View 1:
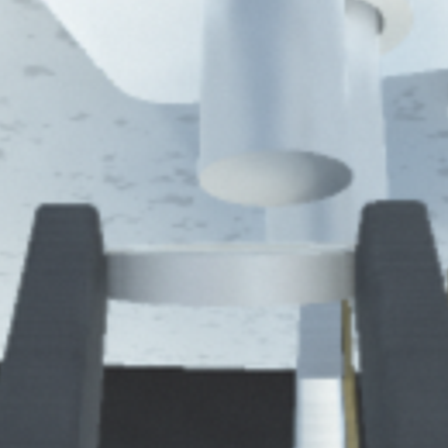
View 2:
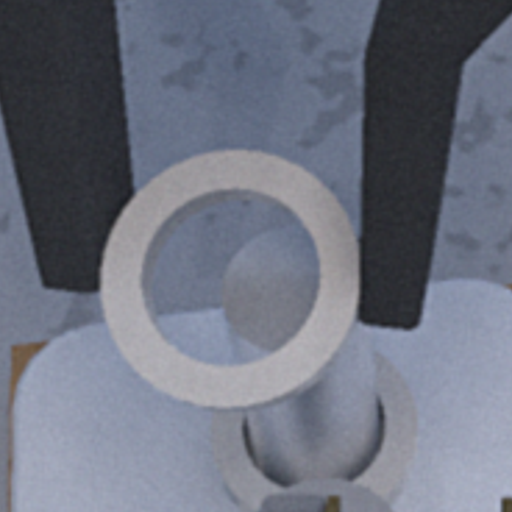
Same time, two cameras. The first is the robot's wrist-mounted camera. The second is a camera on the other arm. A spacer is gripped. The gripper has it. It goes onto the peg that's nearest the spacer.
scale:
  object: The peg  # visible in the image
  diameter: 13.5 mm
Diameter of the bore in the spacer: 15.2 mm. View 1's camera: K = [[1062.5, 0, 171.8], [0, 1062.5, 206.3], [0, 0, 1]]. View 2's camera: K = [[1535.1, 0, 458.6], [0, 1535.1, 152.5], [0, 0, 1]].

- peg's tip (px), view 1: (275, 179)
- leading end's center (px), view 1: (229, 246)
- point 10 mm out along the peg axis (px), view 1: (278, 289)
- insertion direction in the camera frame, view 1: [0.01, -0.94, 0.34]
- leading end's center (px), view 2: (239, 285)
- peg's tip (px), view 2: (296, 288)
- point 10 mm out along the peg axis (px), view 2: (288, 229)
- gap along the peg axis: 5 mm
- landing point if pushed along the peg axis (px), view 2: (244, 313)
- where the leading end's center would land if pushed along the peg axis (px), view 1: (229, 193)
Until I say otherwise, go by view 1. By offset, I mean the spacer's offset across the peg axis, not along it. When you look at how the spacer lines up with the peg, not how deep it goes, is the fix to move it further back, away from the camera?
No
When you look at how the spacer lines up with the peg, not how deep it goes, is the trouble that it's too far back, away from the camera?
Yes
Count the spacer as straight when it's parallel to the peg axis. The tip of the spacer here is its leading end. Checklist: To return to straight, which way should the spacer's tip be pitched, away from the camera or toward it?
The tip should be pitched 20° away from the camera.
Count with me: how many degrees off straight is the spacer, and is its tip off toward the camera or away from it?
20 degrees, toward the camera.
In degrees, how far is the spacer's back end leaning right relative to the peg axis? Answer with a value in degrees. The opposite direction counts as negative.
0
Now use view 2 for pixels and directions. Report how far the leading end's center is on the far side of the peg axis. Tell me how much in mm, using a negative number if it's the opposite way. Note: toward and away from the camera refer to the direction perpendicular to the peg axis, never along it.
-2
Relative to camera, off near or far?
Near
